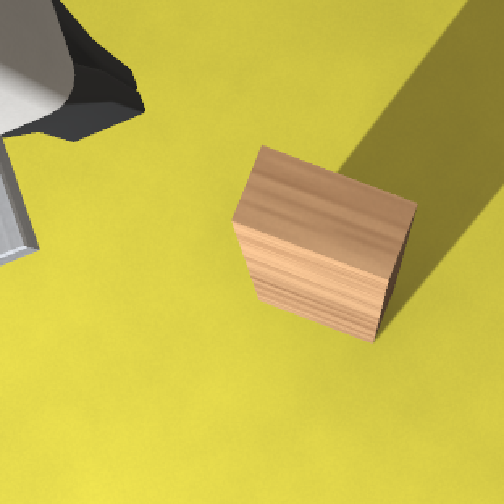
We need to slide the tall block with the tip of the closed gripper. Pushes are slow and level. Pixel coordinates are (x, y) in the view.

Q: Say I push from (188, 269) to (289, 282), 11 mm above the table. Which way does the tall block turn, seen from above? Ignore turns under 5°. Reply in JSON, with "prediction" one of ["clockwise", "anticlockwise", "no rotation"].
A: {"prediction": "no rotation"}
